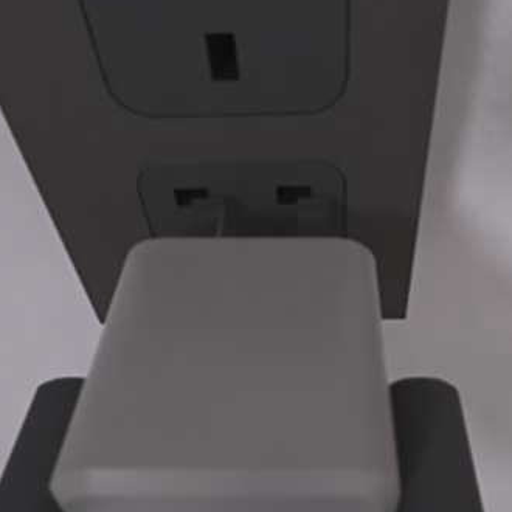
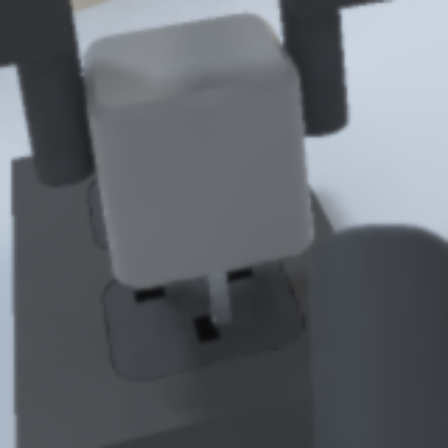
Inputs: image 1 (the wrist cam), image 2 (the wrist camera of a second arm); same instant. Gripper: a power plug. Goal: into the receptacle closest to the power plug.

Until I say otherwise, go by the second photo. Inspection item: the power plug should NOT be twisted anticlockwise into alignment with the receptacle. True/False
False
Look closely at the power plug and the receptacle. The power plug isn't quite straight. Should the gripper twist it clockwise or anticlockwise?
anticlockwise
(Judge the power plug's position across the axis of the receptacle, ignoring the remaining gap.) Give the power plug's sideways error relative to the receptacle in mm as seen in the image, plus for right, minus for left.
+3.8 mm
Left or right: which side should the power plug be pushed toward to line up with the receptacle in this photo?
left
